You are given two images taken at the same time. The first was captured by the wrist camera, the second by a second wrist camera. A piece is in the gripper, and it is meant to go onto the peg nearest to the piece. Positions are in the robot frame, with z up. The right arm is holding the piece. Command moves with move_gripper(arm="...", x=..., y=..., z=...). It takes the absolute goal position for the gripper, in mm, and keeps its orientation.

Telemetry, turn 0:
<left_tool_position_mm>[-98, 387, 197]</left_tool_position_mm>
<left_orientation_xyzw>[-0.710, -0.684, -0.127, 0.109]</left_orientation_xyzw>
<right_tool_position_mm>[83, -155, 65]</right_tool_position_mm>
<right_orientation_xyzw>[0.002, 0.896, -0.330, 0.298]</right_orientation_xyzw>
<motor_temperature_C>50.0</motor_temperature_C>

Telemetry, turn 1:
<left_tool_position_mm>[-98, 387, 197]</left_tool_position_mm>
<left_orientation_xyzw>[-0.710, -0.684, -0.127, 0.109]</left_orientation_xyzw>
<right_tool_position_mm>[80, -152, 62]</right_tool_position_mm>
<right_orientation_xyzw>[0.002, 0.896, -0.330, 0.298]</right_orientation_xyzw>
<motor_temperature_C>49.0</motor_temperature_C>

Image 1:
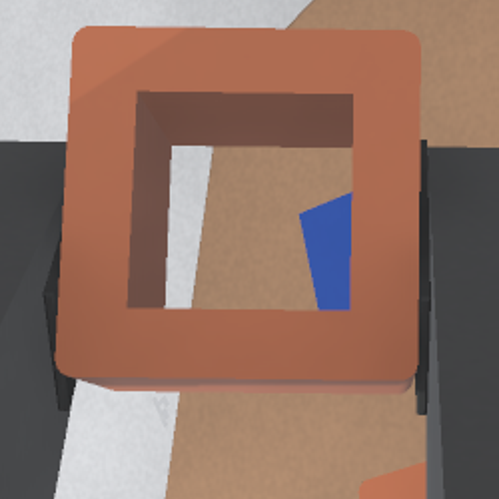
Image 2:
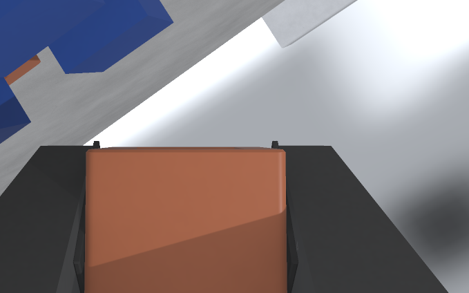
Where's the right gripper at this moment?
[80, -152, 62]
